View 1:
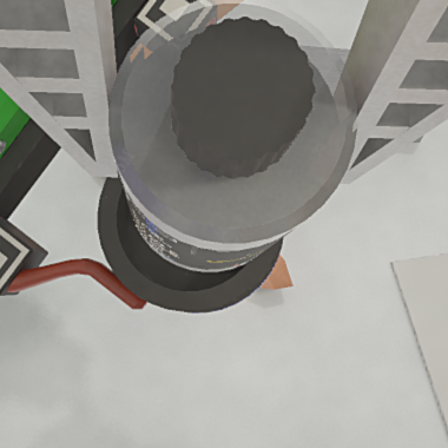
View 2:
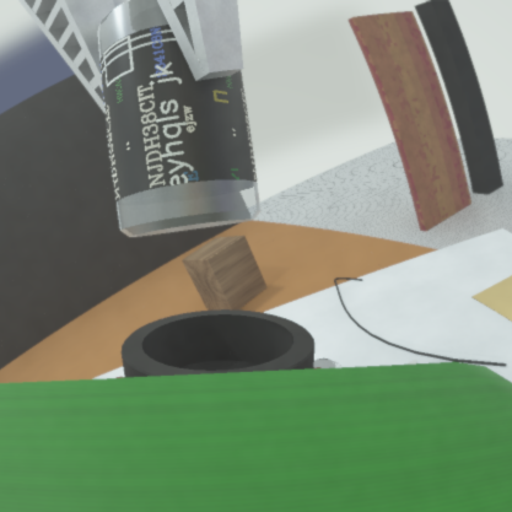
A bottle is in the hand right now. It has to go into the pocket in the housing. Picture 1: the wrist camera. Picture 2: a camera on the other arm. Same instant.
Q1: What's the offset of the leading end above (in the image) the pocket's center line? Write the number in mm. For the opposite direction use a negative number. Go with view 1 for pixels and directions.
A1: +1
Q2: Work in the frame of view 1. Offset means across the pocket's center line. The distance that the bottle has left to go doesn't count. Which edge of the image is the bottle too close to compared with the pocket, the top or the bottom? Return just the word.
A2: top
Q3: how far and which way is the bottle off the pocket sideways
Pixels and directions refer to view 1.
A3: 8 mm right
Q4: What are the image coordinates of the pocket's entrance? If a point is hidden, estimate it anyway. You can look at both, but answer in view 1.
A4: (189, 217)
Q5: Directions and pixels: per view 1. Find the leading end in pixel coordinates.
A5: (208, 193)
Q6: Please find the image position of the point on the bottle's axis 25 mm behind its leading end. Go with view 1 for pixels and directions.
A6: (216, 169)
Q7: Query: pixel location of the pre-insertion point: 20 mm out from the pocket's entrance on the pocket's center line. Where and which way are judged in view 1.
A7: (179, 204)
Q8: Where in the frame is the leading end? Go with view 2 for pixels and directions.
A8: (191, 227)
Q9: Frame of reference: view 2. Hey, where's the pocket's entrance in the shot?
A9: (217, 337)
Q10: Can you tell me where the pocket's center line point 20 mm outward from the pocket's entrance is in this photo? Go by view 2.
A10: (214, 263)
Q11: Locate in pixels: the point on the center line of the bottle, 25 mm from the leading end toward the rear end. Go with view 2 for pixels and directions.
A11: (179, 135)
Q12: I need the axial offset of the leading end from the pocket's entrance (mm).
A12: 29
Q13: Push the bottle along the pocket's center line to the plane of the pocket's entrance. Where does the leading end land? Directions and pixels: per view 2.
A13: (197, 331)
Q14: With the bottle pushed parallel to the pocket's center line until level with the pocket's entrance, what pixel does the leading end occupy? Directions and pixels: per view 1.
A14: (218, 212)
